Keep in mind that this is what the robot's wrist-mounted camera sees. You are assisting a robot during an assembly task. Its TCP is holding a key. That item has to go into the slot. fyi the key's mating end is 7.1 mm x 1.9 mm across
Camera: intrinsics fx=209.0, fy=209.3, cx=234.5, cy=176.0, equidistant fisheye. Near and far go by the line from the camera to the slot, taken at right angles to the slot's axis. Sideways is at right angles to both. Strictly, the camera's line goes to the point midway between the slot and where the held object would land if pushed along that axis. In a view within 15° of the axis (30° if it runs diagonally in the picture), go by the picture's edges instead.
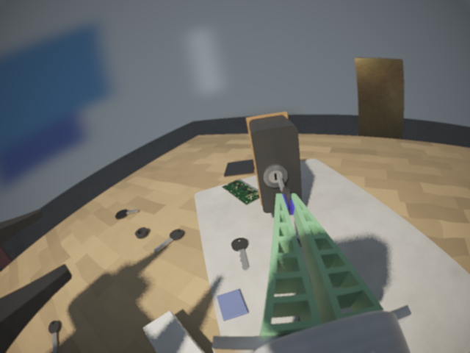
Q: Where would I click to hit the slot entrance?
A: [275, 176]
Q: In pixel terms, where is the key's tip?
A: [278, 176]
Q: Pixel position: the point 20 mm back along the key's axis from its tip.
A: [282, 187]
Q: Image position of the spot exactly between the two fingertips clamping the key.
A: [285, 197]
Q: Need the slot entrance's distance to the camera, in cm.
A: 19.6 cm
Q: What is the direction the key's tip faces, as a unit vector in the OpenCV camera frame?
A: [0.02, -0.46, 0.89]
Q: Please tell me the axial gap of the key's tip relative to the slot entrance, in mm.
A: 4.5 mm
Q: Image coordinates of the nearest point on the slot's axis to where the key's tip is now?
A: [276, 179]
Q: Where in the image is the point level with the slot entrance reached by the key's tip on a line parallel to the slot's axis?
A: [277, 174]
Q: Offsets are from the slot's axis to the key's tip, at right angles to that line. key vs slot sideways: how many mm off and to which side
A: 2.3 mm, right
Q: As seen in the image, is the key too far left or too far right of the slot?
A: Too far right
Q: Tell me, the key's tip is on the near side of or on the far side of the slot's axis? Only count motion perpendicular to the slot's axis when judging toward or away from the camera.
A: near side
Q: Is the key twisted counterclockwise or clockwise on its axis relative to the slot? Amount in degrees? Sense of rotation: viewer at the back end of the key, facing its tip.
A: Hard to tell from this view: probably between 29° clockwise and 7° counterclockwise. A closer look or another angle would help.
